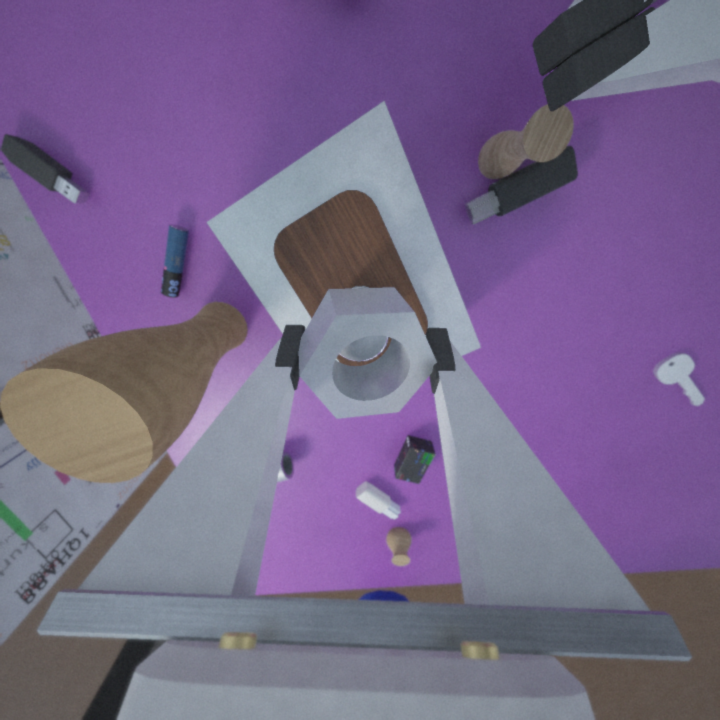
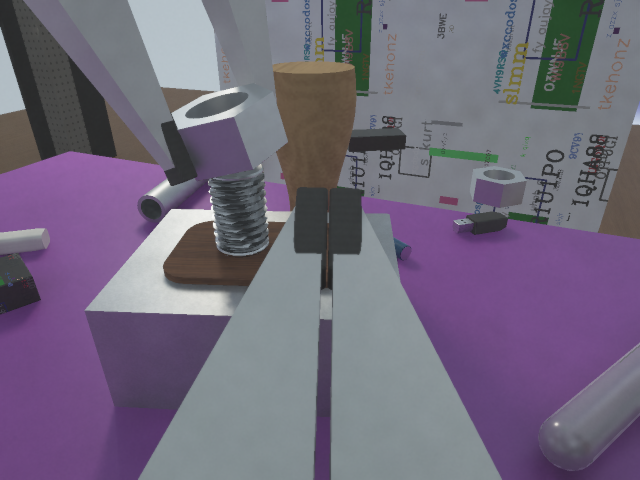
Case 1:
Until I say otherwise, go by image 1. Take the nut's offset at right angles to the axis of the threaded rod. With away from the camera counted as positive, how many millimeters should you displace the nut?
1.2 mm

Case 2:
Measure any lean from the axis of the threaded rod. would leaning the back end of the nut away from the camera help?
no

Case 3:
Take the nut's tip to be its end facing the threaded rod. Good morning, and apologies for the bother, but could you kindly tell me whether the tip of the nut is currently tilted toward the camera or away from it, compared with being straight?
Toward

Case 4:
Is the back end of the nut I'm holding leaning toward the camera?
No.

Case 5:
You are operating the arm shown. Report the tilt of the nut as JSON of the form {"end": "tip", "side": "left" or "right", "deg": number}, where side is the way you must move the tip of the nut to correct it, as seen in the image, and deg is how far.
{"end": "tip", "side": "right", "deg": 13}
